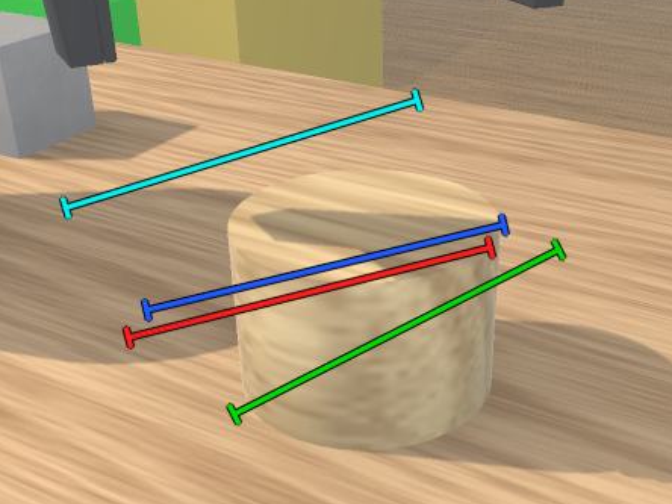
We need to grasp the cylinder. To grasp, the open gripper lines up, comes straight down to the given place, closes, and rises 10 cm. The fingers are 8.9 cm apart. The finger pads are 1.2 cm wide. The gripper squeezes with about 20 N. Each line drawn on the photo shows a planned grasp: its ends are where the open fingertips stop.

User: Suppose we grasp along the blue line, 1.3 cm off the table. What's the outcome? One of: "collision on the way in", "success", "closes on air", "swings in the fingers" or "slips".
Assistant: slips
